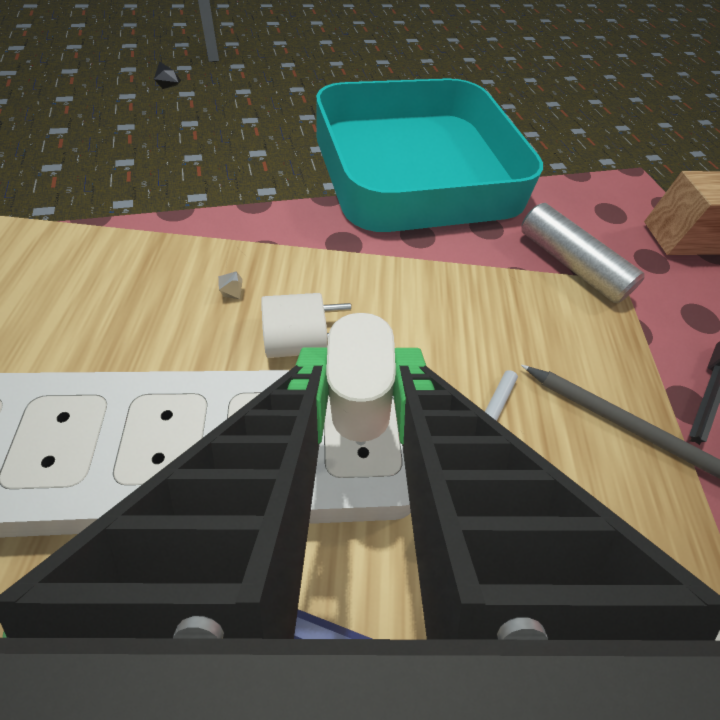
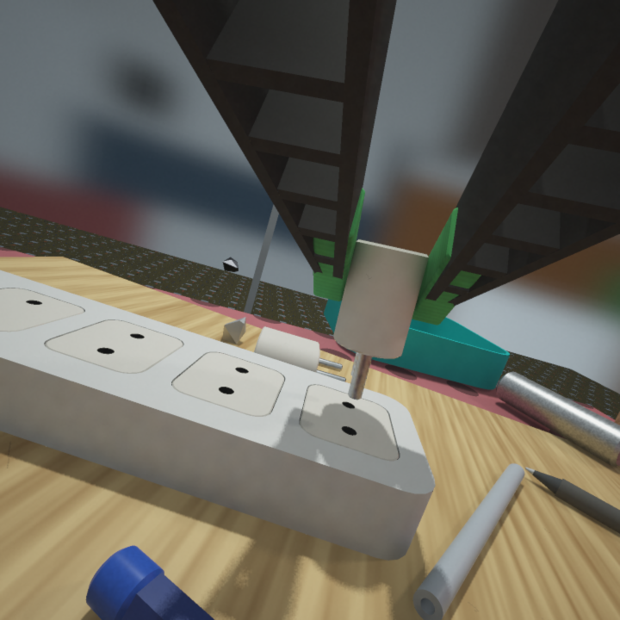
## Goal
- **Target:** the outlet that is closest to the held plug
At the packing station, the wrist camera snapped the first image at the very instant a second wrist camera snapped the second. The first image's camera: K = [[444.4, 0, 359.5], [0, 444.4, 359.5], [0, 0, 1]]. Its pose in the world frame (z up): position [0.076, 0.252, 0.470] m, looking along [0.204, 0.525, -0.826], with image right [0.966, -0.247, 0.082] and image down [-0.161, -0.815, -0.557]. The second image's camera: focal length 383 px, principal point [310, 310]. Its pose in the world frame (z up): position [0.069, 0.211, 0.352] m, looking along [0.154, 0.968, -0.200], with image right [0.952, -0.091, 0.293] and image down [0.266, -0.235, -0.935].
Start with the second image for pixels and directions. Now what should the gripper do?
Tilt the held plug's upper end 4.7° right, pivoting on its bottom. Turn it 3.8° counterclockwise, as seen from its upper end. Move the held plug 1.4 mm right. Then push it straight in.
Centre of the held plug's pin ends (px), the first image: [360, 418]
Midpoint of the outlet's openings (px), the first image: [361, 431]
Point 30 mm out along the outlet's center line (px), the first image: [368, 397]
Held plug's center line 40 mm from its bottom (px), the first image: [361, 365]
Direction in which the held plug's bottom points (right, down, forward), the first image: [0.00, 0.56, 0.83]
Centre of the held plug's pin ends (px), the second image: [355, 386]
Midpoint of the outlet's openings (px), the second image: [348, 417]
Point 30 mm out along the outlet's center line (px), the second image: [377, 335]
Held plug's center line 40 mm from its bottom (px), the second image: [385, 269]
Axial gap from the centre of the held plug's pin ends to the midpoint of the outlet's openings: 11.0 mm
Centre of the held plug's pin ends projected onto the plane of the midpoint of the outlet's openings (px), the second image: [345, 415]
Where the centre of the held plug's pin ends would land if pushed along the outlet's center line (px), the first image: [358, 430]
